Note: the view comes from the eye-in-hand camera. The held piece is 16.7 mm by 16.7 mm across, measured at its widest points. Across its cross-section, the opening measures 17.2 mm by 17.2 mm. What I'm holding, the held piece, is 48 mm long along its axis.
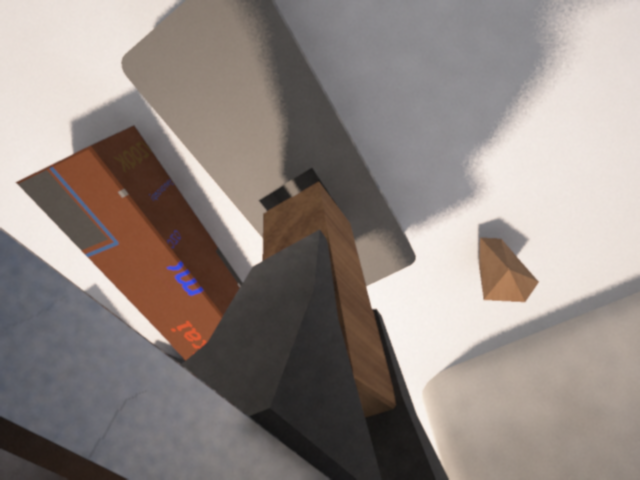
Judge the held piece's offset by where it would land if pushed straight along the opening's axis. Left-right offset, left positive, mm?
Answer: -2 mm
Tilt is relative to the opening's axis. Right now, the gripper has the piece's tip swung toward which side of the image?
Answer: Left
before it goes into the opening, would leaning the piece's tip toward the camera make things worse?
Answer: yes
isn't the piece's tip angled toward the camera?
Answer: yes
